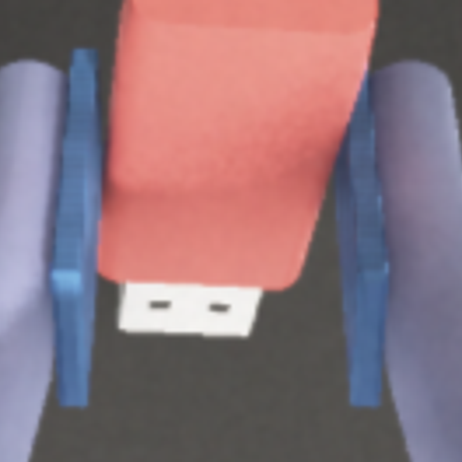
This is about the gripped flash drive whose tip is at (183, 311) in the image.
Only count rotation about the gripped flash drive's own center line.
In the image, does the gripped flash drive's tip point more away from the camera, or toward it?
Away
